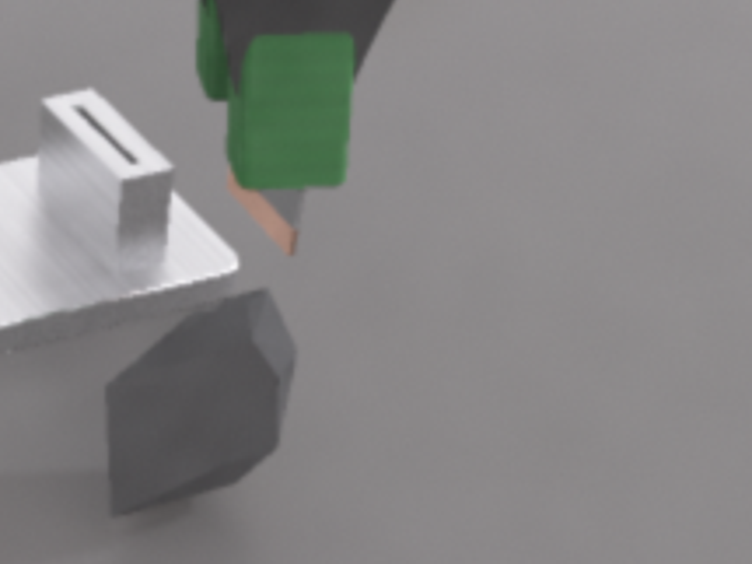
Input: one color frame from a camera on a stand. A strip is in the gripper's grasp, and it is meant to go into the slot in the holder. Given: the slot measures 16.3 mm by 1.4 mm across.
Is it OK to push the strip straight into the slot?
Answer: Not yet. Swing the strip's upper end 3° left and 4° to the far side, pivoting on its tip. Shift the strip 21 mm left and 21 mm to the far side. Then guide it straight in.

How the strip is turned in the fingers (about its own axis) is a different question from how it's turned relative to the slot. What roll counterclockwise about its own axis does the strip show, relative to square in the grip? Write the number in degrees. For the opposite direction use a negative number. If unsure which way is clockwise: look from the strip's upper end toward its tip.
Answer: +21
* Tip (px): (259, 220)
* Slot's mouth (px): (106, 133)
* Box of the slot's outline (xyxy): [73, 104, 140, 163]
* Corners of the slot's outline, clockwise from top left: (73, 106), (82, 104), (140, 161), (131, 163)
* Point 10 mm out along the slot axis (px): (111, 66)
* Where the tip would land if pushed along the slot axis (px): (259, 230)
